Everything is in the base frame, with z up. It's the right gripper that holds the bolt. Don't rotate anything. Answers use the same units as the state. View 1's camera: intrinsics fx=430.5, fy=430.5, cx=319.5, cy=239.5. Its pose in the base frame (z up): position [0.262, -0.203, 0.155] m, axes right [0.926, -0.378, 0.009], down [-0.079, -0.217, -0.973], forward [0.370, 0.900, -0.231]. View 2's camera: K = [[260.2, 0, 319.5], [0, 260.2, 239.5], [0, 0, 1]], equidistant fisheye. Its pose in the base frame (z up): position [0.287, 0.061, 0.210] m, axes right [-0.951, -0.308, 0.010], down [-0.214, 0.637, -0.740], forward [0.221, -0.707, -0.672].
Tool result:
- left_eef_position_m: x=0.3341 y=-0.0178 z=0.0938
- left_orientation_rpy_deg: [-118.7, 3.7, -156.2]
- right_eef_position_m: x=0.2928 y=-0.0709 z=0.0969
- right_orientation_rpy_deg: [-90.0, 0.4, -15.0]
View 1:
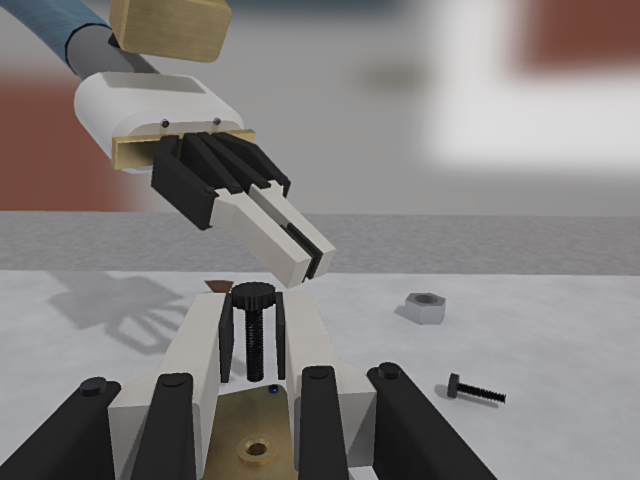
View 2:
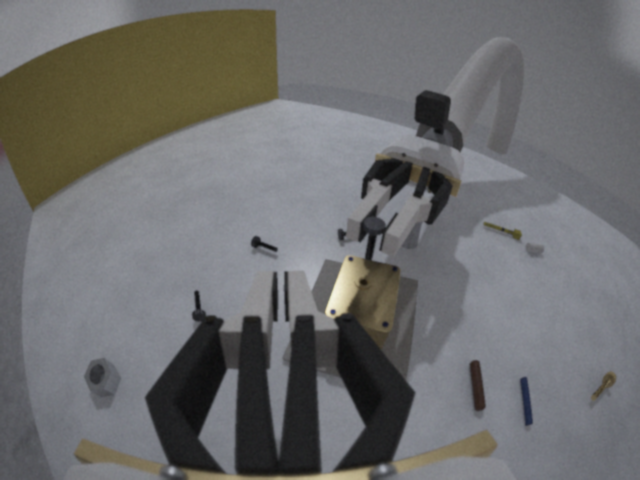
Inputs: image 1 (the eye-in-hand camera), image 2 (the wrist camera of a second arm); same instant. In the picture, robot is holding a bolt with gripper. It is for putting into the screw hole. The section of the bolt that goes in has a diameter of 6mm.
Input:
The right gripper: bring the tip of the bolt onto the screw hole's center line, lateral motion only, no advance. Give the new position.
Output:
x=0.2927 y=-0.0710 z=0.0969
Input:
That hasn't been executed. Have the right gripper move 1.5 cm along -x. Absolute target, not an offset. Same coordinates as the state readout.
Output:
x=0.2778 y=-0.0709 z=0.0969
